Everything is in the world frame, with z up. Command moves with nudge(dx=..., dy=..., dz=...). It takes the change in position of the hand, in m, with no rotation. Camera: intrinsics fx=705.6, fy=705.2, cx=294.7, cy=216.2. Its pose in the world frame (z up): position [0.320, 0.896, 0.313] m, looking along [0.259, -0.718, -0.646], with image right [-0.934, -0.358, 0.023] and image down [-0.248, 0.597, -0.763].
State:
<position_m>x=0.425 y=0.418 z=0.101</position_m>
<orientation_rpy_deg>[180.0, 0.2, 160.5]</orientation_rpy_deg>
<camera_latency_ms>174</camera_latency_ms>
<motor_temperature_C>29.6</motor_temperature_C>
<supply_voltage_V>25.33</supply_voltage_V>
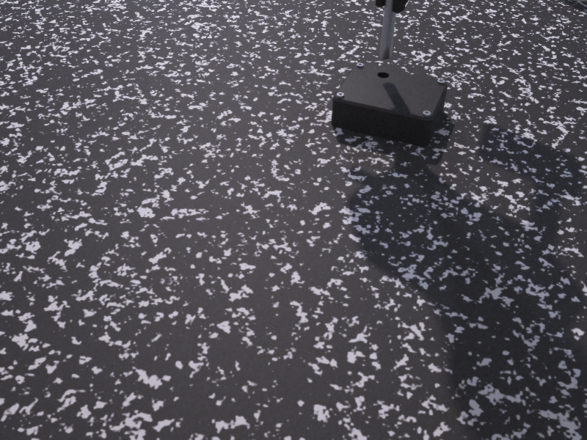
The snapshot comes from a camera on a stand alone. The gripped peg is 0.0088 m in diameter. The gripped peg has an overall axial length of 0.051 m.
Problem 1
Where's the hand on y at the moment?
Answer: 0.418
